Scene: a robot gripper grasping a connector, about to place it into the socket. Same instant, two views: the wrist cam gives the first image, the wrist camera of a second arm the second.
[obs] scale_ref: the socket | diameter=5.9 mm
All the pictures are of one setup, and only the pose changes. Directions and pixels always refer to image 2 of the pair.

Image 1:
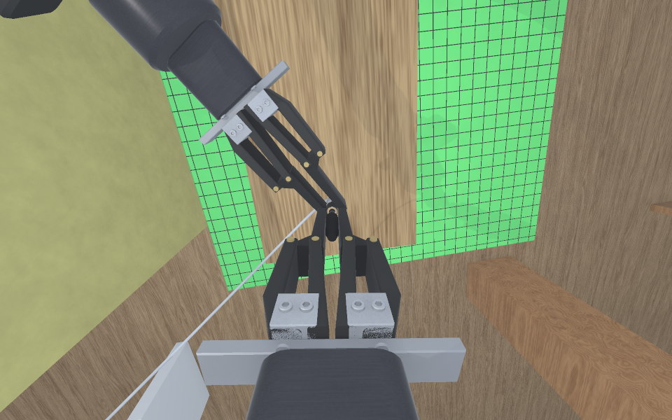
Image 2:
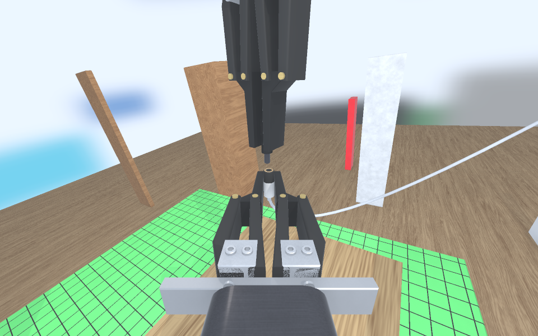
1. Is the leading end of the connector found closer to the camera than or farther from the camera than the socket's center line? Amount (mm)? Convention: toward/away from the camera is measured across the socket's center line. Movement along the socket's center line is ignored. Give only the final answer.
Closer, 2 mm

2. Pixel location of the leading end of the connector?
[267, 162]

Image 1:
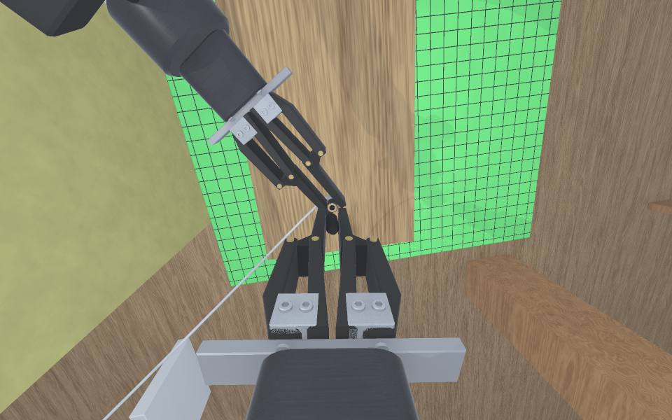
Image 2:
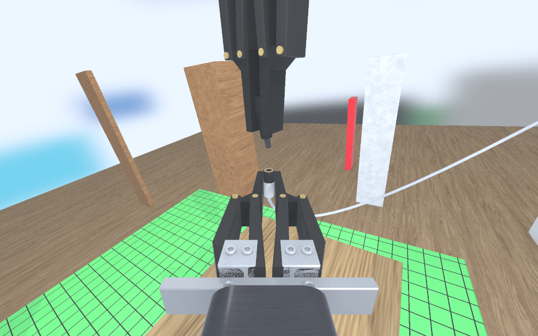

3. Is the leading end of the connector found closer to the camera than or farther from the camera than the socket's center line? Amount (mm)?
Closer, 2 mm

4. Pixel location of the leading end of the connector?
[268, 147]

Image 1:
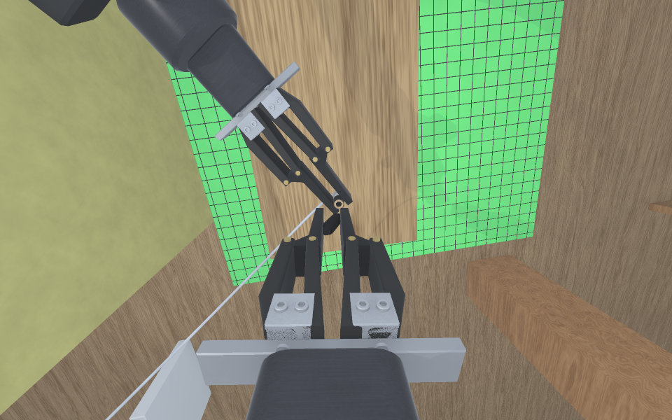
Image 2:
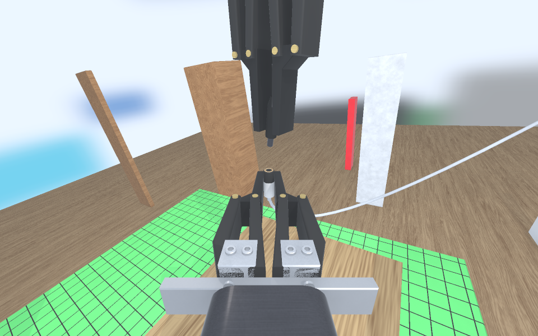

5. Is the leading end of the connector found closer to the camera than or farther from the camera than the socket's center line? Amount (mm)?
Farther, 2 mm

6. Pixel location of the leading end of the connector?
[269, 145]

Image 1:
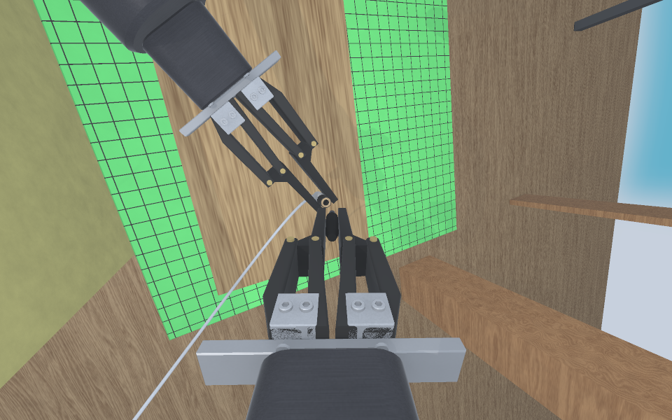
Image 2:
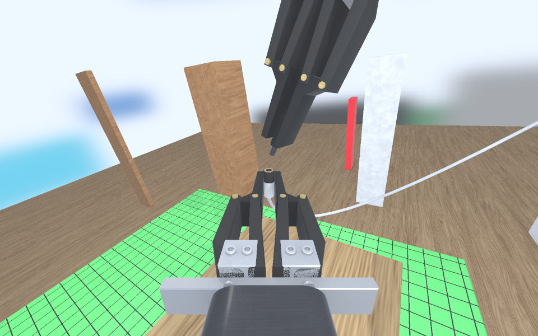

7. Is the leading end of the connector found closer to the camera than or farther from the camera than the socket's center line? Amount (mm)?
Farther, 6 mm

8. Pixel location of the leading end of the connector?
[271, 154]
